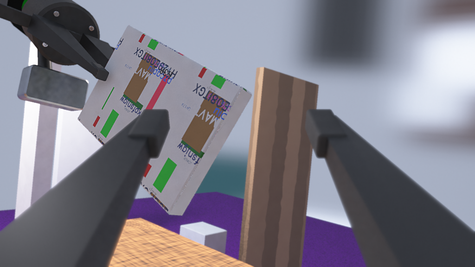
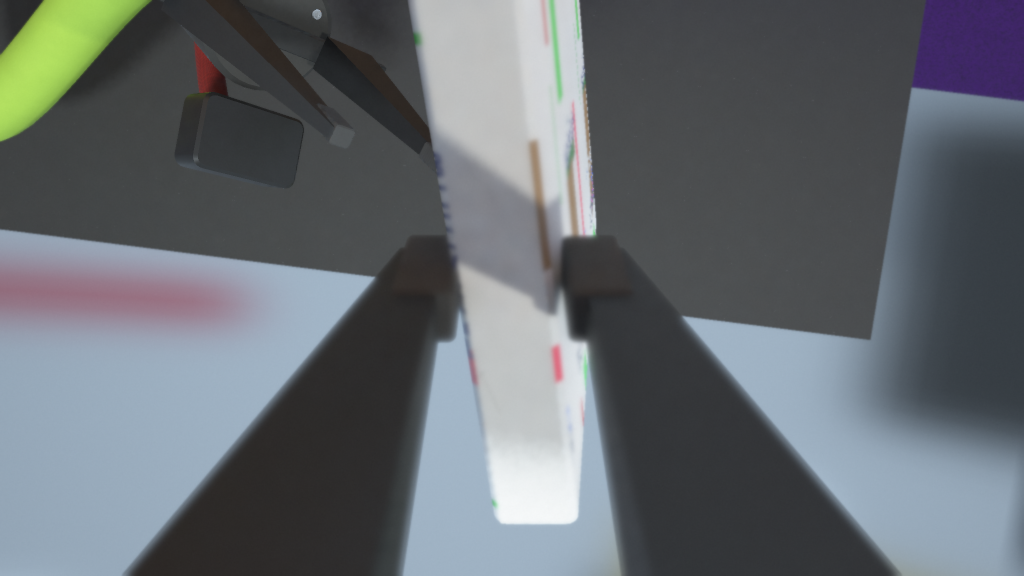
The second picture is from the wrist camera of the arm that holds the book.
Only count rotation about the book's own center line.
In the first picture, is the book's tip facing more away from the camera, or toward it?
toward

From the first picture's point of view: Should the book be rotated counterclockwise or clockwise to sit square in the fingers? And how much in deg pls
7 degrees counterclockwise

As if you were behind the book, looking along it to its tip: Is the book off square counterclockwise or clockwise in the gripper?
counterclockwise

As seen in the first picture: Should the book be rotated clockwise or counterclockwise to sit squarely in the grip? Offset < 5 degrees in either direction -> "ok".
counterclockwise
